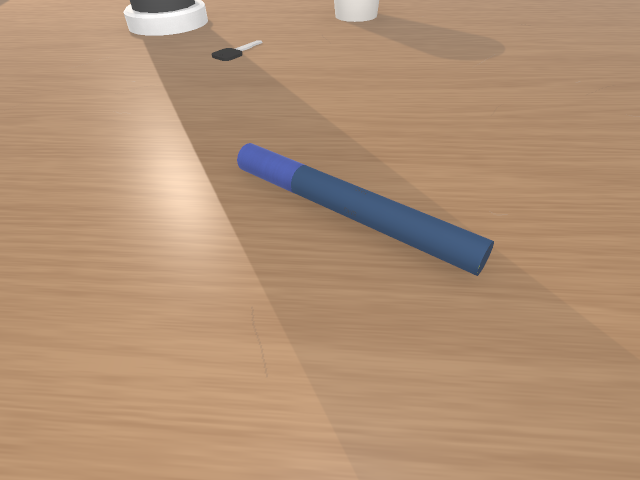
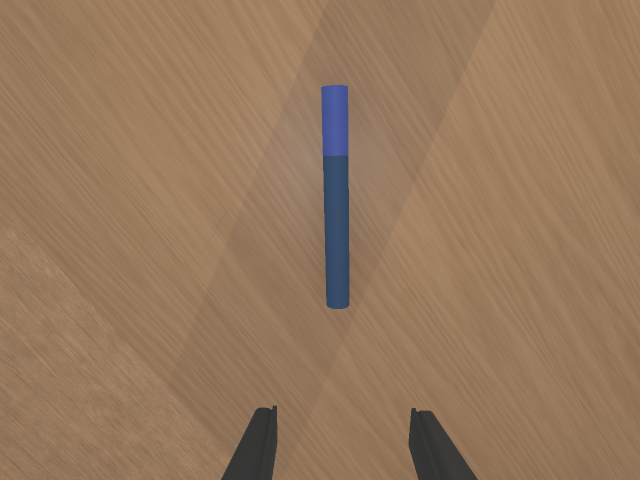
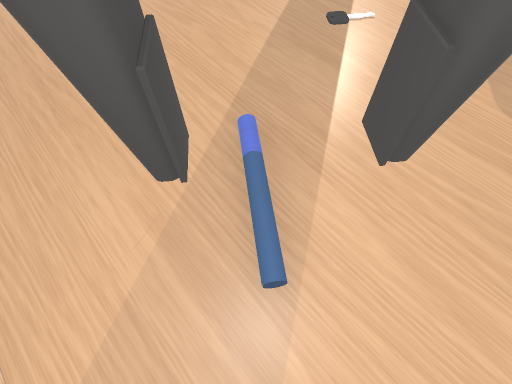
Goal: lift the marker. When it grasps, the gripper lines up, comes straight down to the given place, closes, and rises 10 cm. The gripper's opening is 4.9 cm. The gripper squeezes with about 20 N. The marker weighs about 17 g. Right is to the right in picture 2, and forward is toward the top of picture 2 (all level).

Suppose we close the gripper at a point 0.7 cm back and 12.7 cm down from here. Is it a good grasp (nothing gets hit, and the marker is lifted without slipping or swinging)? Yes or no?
Yes
